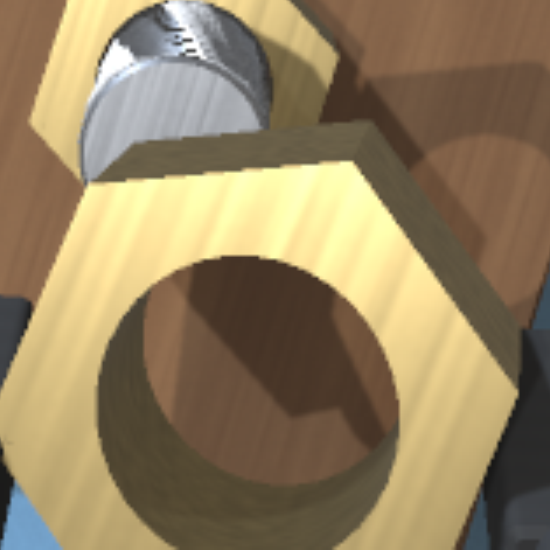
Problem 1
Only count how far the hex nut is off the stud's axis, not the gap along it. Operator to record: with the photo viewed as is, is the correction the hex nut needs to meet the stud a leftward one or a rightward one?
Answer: Leftward
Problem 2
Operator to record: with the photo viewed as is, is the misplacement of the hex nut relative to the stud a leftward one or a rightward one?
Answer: Rightward
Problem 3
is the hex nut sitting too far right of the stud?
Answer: yes
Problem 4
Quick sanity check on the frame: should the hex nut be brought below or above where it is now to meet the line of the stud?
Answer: Above
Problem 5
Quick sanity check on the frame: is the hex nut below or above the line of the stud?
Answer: Below
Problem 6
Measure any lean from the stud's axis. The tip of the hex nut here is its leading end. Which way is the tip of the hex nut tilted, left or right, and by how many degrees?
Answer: Right, 8 degrees
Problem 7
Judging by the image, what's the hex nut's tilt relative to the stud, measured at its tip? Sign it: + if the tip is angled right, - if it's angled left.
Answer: 8°
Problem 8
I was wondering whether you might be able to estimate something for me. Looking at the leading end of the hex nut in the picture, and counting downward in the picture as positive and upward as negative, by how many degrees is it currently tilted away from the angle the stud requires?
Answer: +2°
